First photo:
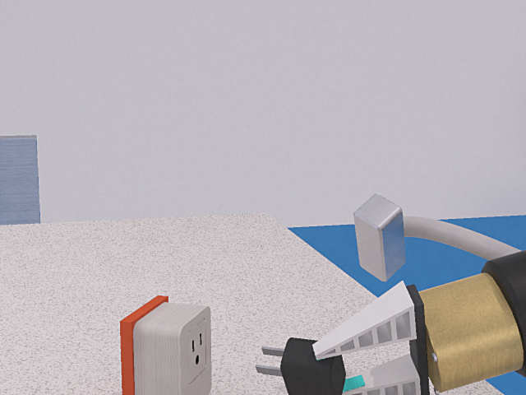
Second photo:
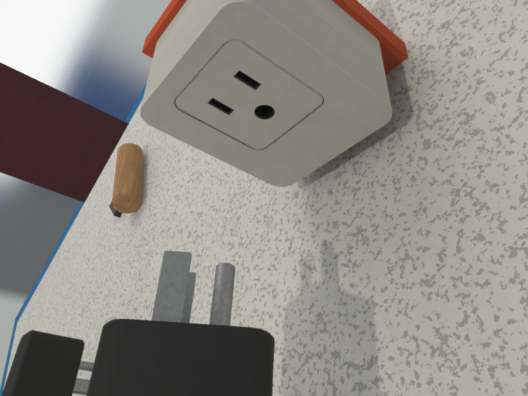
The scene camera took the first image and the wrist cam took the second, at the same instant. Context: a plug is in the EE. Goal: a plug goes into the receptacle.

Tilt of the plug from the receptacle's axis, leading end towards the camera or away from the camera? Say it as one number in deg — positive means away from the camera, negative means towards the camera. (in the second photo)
-2

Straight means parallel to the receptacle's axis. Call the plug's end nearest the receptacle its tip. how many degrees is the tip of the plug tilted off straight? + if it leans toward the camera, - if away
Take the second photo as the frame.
+2°

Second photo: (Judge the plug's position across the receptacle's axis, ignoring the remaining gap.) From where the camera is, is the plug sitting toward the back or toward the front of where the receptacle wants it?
back

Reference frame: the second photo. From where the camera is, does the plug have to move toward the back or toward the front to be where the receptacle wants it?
front

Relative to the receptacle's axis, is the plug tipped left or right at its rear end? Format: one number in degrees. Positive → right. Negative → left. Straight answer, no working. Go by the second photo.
-1

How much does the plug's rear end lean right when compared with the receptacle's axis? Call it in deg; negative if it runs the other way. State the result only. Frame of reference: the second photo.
-1

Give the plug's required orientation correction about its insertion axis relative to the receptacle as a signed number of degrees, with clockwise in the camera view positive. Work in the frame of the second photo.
36°

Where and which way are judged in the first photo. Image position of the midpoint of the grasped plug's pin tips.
(261, 364)

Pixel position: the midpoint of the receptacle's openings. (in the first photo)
(197, 350)

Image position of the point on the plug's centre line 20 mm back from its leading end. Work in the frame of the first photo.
(293, 368)

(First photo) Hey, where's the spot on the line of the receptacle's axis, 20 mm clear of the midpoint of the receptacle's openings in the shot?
(227, 353)

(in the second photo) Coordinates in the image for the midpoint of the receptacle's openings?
(248, 102)

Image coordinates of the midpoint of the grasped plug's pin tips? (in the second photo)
(202, 263)

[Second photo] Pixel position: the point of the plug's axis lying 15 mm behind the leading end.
(193, 325)

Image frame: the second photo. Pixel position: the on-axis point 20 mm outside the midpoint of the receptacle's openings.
(245, 158)

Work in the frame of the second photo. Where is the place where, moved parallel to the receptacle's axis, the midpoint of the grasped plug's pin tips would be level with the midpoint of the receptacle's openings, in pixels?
(217, 126)

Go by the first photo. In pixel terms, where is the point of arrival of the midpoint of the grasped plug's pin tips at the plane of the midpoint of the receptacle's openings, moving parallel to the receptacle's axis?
(188, 356)
